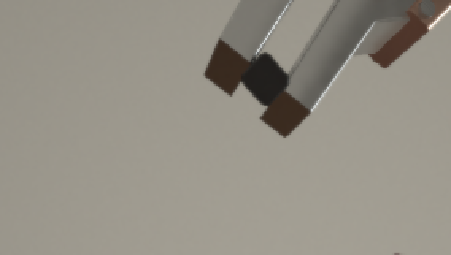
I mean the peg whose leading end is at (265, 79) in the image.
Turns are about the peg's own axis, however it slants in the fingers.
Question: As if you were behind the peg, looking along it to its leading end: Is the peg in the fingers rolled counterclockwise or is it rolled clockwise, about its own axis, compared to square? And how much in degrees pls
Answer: 10 degrees counterclockwise
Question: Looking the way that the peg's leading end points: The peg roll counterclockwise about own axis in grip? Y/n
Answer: Yes
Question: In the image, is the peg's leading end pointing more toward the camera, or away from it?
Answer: Toward
